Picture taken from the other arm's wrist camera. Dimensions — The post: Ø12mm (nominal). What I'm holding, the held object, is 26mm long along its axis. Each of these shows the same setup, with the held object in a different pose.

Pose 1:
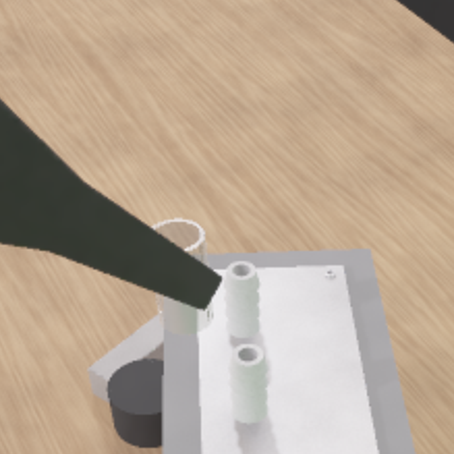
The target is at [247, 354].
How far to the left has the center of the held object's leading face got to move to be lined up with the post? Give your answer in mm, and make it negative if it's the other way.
-16.7

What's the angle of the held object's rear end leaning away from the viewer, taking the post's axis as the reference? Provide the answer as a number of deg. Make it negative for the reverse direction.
2

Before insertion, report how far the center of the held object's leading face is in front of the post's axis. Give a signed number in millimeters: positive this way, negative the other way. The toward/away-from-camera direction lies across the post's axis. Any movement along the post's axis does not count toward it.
6.4

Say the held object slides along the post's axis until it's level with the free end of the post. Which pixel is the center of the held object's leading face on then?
[191, 372]

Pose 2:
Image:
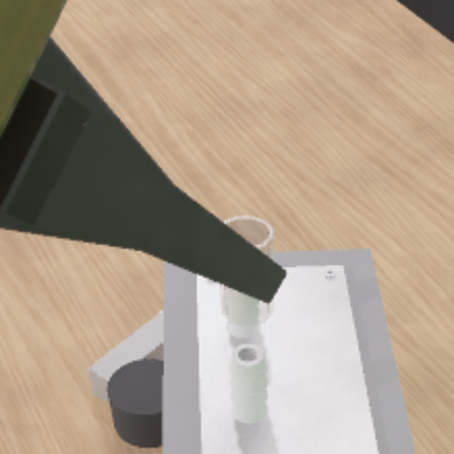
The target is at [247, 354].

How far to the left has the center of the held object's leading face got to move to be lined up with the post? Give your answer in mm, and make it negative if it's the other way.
0.2

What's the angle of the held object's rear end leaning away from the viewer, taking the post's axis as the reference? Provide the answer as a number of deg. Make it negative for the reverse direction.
0

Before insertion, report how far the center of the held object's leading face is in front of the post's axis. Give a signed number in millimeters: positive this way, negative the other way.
-1.8

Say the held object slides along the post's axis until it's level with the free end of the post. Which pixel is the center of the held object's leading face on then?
[248, 350]

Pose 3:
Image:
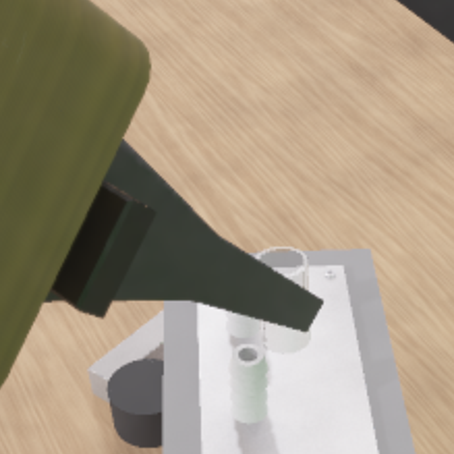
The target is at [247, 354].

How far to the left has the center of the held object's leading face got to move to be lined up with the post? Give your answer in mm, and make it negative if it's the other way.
11.2

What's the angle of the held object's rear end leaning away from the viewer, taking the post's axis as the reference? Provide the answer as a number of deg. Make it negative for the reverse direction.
3

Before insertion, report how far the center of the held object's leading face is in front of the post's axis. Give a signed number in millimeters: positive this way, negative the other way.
0.7

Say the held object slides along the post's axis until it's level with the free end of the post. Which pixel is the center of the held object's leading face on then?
[285, 356]

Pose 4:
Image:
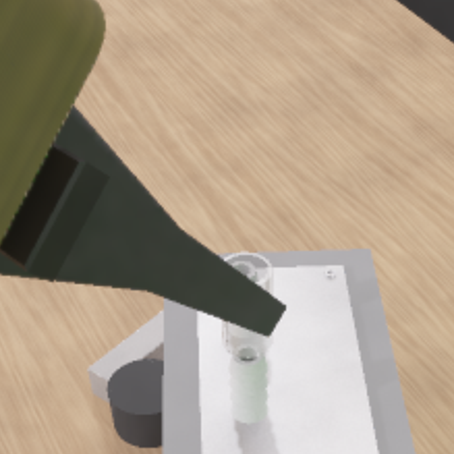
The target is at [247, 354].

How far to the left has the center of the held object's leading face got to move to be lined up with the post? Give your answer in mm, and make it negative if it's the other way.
0.0

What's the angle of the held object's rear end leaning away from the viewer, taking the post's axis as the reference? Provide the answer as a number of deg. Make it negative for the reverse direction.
0

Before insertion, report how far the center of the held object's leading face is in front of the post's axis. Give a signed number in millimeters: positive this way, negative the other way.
0.0

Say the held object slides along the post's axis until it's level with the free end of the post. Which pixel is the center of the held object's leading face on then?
[247, 354]

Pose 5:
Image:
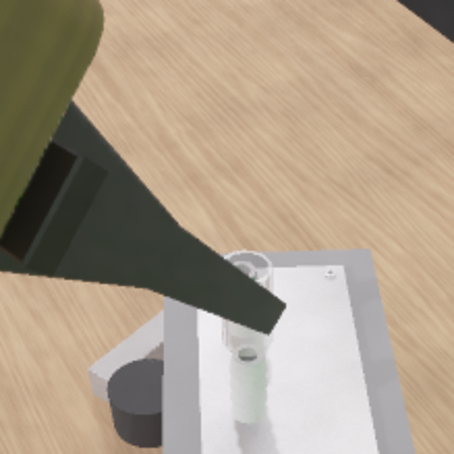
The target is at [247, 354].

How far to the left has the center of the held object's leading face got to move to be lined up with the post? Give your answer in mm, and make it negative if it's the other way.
0.0

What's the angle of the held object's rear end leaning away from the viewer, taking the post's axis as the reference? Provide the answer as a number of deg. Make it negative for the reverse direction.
0

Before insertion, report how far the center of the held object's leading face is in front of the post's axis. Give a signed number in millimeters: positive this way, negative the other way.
0.0

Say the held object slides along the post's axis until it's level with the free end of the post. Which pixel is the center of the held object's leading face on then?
[247, 354]

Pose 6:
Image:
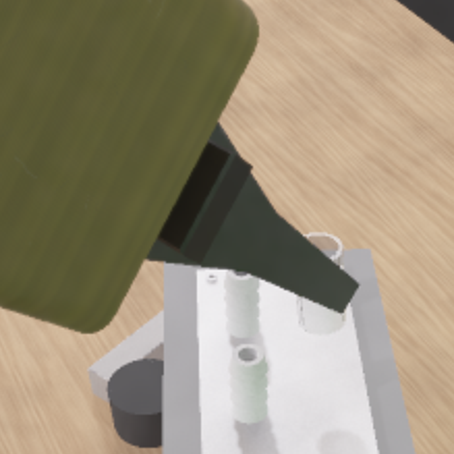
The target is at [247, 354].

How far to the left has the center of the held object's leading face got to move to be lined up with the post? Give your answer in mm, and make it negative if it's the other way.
22.3

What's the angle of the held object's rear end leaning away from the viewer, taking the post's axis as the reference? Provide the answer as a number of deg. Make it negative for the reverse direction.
1

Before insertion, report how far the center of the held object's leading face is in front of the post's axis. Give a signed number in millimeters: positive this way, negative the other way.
-13.6

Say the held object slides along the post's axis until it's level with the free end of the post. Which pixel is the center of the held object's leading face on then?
[322, 325]

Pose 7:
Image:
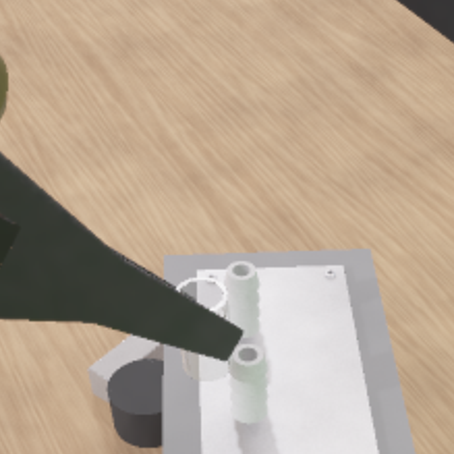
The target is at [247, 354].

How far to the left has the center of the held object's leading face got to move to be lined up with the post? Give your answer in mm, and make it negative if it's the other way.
-11.7

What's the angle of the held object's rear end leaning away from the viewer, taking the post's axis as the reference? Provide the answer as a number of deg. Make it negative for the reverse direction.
-1

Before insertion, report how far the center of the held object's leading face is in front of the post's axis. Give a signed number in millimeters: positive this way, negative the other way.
4.1

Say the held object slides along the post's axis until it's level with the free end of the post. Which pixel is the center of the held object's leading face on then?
[208, 365]
